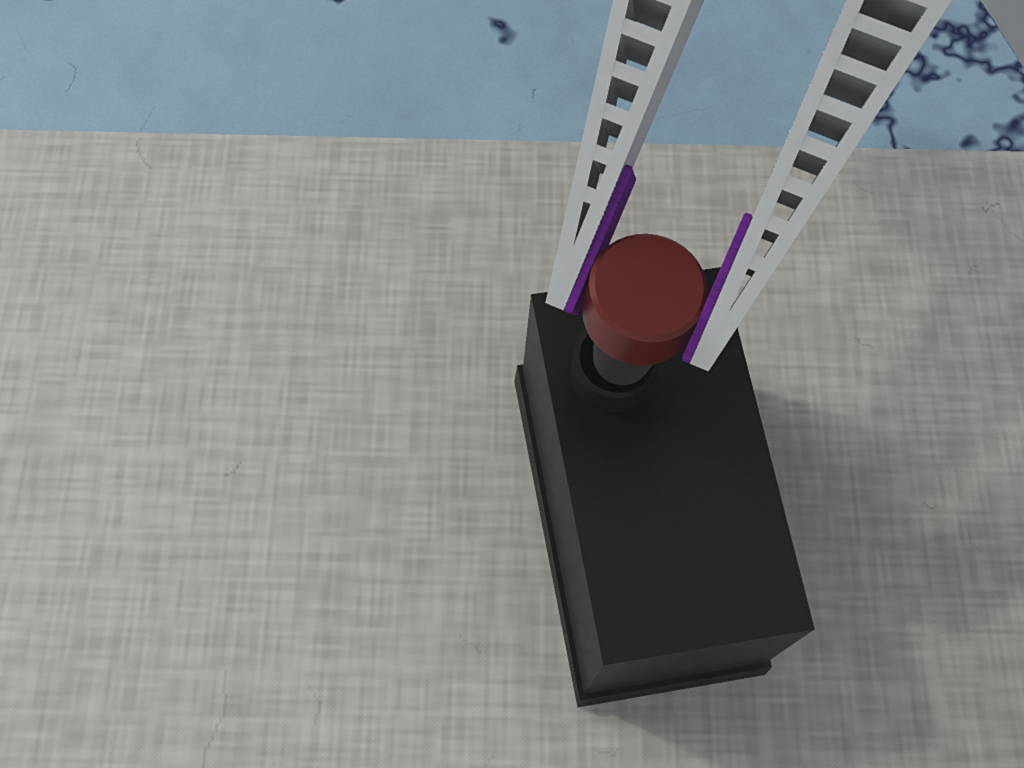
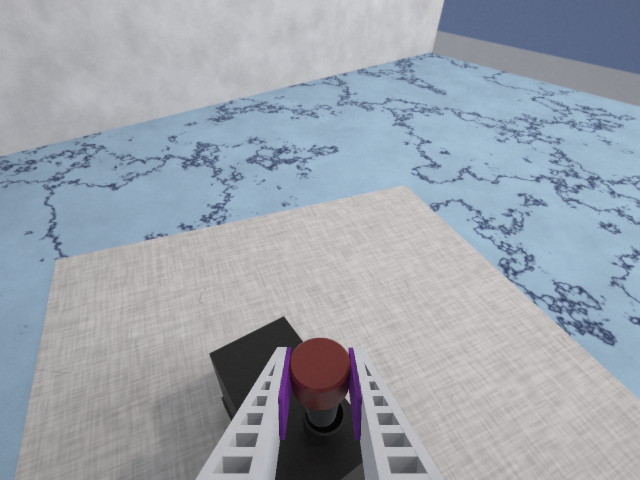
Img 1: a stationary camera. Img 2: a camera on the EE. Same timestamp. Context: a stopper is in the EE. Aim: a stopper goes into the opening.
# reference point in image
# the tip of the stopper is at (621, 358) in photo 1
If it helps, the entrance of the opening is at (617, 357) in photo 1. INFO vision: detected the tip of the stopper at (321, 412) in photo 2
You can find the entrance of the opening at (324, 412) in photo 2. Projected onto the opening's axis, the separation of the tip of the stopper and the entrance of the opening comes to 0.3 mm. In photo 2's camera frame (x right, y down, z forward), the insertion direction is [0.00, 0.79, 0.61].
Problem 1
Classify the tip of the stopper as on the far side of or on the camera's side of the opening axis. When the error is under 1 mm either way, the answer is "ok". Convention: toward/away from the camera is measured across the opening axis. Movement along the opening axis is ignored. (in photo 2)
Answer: ok
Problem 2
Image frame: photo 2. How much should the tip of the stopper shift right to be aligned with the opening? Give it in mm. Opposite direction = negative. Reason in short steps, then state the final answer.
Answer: Tip at (321, 412), opening at (324, 412)
Gap along the axis ≈ 0.3 mm
Pushed straight in, it lands at (321, 412)
Its miss has a component of 2.3 px left
Scale that way ≈ 2.27 px/mm
Offset = 2.3 / 2.27 = 1.0 mm
So: 1.0
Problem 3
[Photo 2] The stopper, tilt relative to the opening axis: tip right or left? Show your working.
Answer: Tip at (321, 412)
30 mm back along its center line: (320, 374)
If it were straight, that would be at (322, 374)
The difference has a component of 2.1 px left
At about 2.59 px/mm, that's 2.1 / 2.59 = 0.8 mm
Its back end leans asin(0.8 / 30) = 2° that way, so its tip points right
So: right
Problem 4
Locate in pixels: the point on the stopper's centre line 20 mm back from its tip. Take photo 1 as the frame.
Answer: (634, 323)
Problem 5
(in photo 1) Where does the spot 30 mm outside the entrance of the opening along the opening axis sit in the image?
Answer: (633, 300)
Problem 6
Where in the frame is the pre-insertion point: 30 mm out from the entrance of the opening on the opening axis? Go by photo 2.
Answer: (324, 375)
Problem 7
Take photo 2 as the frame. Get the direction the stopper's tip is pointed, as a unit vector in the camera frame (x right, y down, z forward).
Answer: [0.03, 0.79, 0.61]
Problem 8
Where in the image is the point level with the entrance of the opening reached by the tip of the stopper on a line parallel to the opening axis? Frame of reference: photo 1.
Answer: (621, 359)
